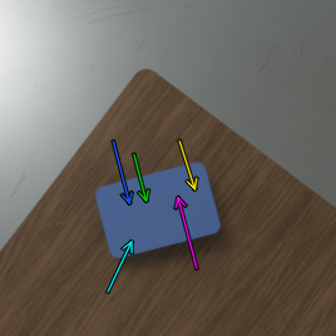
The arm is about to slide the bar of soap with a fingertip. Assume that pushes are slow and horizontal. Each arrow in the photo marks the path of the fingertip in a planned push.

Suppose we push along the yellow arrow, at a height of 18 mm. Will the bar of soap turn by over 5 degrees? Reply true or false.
true
